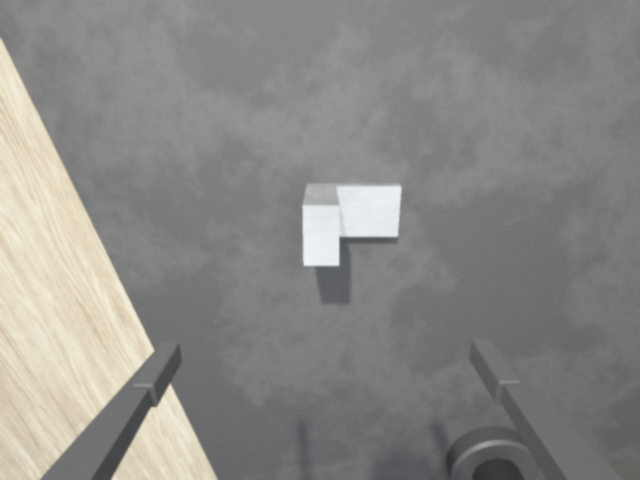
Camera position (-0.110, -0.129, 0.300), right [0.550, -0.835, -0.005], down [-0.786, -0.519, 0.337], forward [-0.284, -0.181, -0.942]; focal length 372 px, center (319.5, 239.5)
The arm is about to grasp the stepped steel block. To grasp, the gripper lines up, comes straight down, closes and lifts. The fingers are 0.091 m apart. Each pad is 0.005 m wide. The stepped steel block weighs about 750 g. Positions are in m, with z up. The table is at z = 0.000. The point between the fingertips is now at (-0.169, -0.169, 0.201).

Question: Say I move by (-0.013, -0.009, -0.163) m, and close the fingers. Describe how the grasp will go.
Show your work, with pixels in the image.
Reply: Open fingertips: (262, 233) and (385, 232)
Their height above the table: 0.038 m
Way in: clear.
The fingers overlap it by 0.034 m from their tips.
Width at the pads: 0.023 m
Once gripped, the pads press on it head-on.
Weight: about 750 g
Center of mass: (334, 217), 0.014 m horizontally from the middle of where it's gripped
The pads can hold that.
Answer: It's held firmly, and lifts cleanly.
